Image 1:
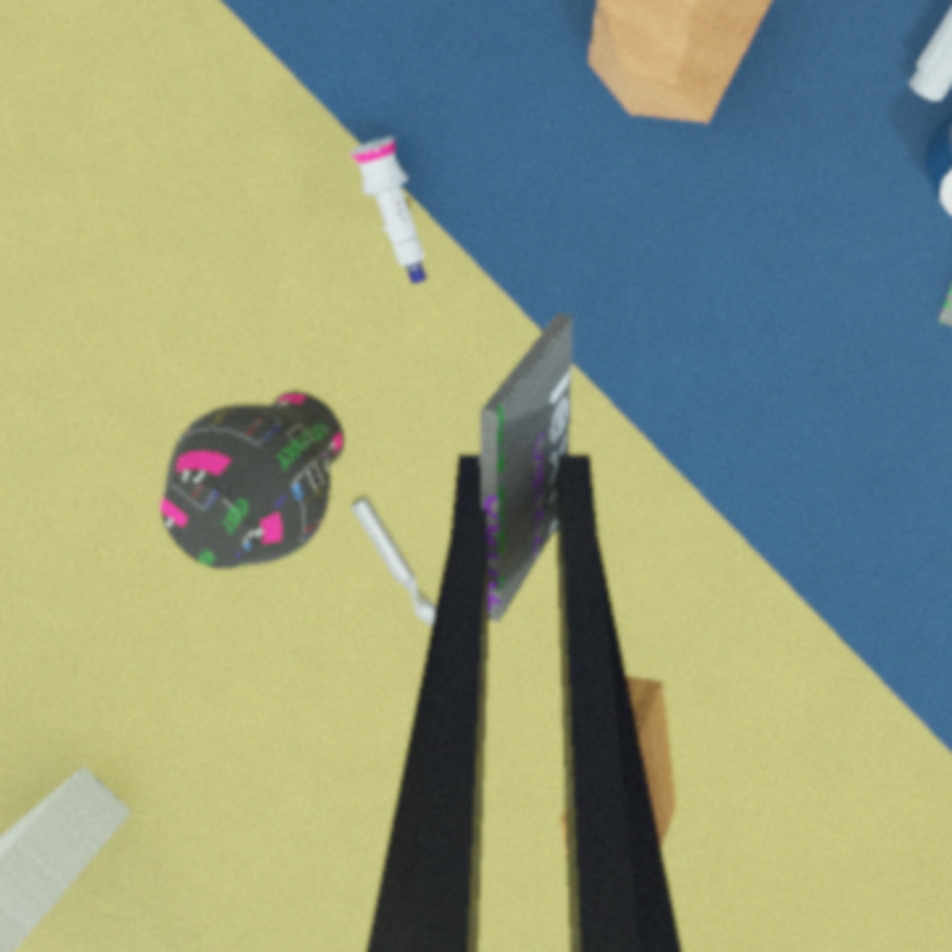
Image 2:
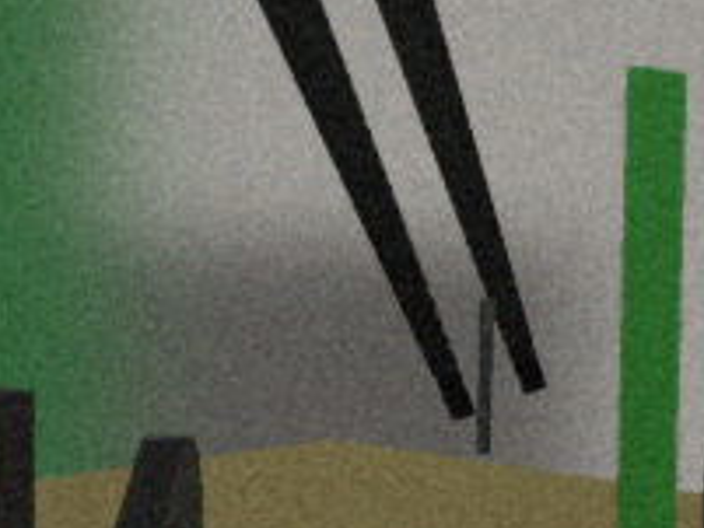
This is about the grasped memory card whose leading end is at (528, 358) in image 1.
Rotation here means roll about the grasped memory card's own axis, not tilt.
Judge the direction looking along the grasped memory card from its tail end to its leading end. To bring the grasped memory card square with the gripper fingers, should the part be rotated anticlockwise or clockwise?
Clockwise
